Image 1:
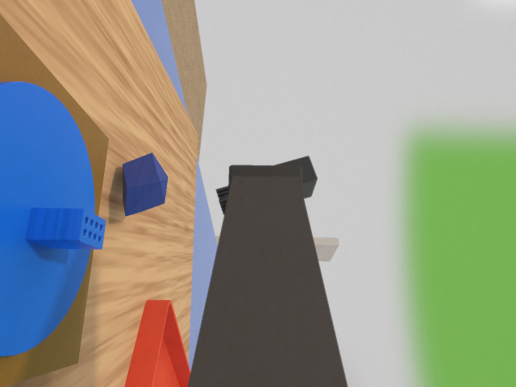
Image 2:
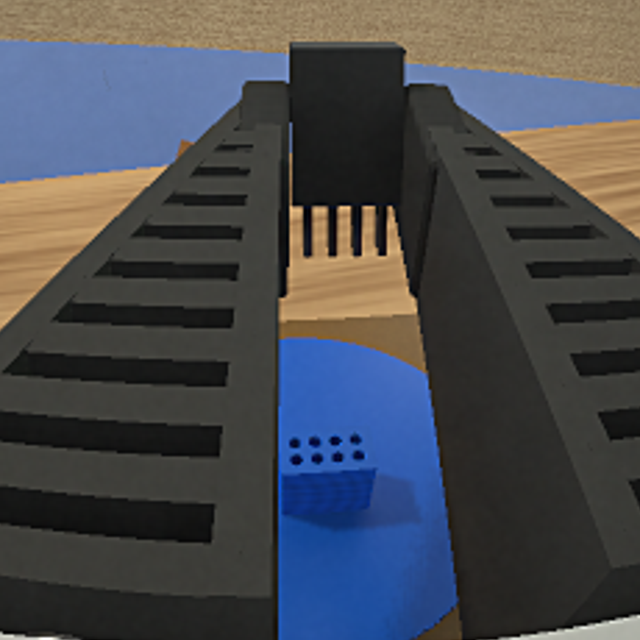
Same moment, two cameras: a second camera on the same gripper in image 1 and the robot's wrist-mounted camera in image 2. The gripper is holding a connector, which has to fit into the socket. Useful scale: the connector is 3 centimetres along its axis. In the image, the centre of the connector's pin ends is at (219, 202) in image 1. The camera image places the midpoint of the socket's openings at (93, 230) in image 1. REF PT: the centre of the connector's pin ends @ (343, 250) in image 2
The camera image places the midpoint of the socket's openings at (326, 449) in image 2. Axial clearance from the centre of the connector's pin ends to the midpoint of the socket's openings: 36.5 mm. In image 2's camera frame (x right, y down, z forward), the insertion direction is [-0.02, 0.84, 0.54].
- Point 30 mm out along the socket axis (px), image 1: (195, 231)
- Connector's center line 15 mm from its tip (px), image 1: (266, 189)
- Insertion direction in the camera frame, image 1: [-1.00, -0.02, -0.01]
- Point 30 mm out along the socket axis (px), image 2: (336, 330)
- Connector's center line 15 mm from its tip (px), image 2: (344, 150)
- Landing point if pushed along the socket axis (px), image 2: (331, 405)
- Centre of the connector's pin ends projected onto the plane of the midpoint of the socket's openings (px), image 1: (100, 200)
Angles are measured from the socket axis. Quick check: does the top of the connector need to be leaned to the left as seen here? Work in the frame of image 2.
No.
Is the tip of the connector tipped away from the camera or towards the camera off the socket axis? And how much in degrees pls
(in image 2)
17° towards
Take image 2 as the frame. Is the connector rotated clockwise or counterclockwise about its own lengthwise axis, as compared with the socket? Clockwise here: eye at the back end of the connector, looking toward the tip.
Clockwise
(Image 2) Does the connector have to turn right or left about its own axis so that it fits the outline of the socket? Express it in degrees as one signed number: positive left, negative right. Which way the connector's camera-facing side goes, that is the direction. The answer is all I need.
-4
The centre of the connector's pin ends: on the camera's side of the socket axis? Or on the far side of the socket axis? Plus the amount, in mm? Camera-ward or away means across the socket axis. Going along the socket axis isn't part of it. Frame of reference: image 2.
9.7 mm to the far side
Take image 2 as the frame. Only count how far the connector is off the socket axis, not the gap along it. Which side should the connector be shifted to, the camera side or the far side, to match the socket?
The camera side, 9.7 mm.
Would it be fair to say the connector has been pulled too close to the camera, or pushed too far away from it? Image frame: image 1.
pushed
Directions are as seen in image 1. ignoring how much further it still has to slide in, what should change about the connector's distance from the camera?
make it closer
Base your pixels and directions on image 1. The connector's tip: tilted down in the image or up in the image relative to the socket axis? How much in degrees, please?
17° down
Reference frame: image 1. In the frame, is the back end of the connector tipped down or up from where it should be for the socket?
up
